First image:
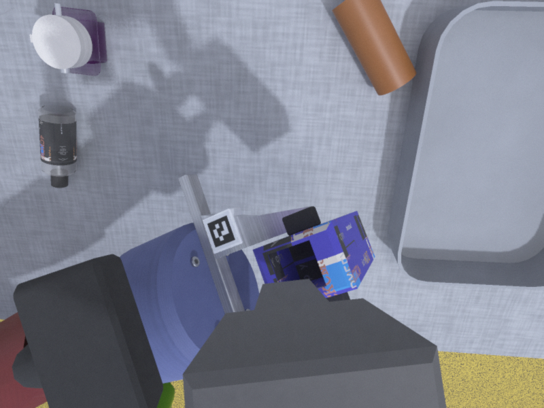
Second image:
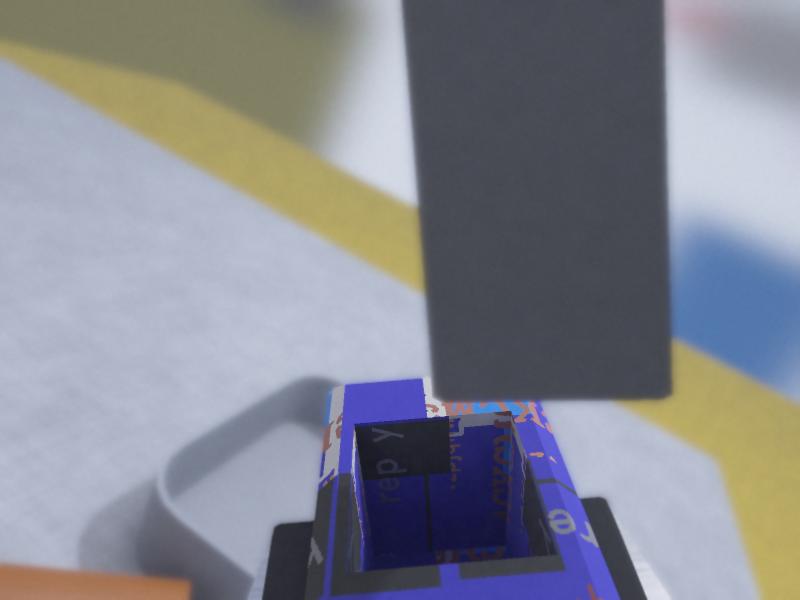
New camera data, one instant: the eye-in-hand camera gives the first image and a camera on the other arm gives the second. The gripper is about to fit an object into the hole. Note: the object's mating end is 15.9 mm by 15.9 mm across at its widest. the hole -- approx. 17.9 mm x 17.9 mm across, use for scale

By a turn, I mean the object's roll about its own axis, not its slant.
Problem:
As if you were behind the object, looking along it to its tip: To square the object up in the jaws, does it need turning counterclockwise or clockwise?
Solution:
clockwise

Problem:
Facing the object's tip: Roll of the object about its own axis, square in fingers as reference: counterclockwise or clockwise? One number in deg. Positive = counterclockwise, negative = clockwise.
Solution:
-2.2

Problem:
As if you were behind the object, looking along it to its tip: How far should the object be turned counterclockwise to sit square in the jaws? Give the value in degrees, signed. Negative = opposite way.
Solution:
-2.2
